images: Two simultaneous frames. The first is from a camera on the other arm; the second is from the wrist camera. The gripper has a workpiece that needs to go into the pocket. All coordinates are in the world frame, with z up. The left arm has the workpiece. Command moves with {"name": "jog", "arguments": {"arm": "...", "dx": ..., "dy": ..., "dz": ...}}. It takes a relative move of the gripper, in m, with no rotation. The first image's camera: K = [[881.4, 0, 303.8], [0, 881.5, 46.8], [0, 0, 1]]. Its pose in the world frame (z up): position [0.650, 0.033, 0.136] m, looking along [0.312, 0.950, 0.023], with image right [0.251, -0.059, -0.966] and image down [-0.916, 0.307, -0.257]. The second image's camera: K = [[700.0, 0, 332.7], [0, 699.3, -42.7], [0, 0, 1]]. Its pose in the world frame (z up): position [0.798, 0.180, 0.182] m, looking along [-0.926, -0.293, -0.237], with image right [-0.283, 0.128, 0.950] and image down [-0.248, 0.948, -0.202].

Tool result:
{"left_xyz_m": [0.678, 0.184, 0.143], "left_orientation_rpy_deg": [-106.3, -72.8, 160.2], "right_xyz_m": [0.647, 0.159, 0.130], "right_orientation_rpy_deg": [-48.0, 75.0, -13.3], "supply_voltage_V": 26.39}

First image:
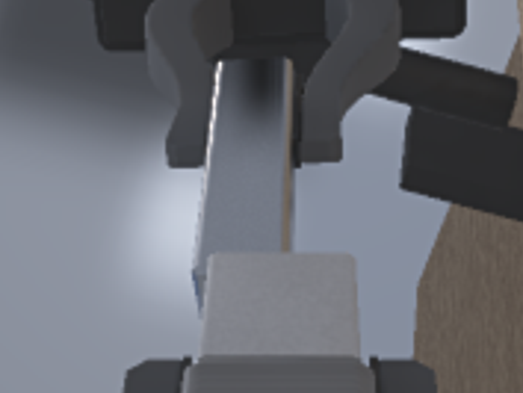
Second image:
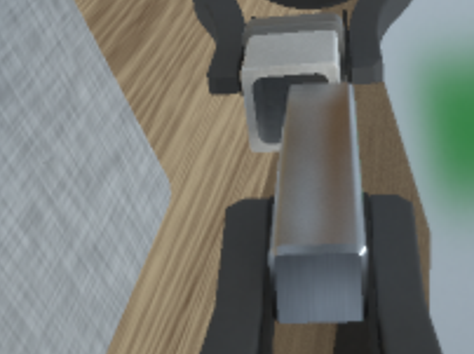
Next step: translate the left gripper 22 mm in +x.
{"name": "jog", "arguments": {"arm": "left", "dx": 0.022, "dy": 0.000, "dz": 0.000}}
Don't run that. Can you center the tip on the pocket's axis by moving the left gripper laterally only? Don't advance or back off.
{"name": "jog", "arguments": {"arm": "left", "dx": 0.002, "dy": -0.001, "dz": -0.005}}
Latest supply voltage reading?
26.39 V
